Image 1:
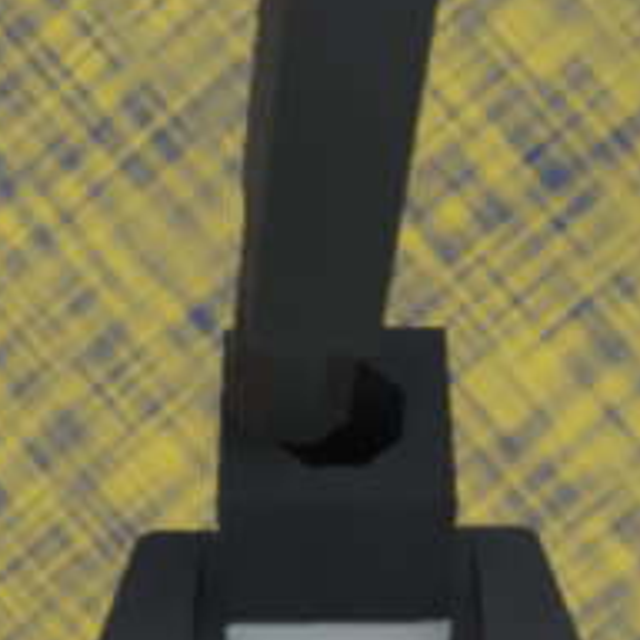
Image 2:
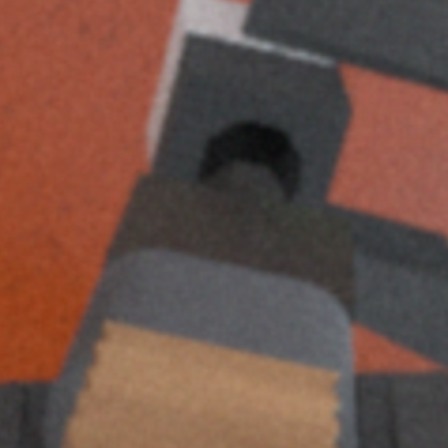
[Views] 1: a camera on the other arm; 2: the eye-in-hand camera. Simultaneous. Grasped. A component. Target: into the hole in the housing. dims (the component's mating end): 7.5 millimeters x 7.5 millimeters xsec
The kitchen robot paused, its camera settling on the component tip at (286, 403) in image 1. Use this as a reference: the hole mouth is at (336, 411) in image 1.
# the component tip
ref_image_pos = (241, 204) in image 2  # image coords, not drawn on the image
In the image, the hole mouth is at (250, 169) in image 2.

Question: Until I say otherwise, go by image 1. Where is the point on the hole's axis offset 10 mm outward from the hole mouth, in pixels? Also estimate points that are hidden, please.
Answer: (334, 300)

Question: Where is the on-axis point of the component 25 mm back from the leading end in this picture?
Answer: (332, 58)

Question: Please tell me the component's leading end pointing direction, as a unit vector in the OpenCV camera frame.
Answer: [-0.13, 0.77, 0.63]

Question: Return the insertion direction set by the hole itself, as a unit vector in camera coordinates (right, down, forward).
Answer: [-0.01, 0.69, 0.72]

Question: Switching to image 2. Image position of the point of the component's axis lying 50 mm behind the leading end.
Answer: (209, 387)

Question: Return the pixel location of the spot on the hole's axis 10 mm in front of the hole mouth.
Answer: (257, 213)

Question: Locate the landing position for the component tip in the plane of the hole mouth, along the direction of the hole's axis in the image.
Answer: (241, 201)

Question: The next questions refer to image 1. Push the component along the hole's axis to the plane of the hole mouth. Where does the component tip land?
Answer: (287, 411)

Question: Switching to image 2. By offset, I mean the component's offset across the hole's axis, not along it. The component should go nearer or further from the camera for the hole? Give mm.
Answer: Nearer, 2.8 mm.

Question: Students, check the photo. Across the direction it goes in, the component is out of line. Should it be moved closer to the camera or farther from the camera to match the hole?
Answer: Closer

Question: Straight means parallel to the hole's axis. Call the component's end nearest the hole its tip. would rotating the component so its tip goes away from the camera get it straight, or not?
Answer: no

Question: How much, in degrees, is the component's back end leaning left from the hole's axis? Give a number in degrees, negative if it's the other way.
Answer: 4

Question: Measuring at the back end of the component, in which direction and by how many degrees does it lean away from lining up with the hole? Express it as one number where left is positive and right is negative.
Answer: +4°

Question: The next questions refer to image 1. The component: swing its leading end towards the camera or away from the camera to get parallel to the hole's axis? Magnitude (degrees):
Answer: away, 7°
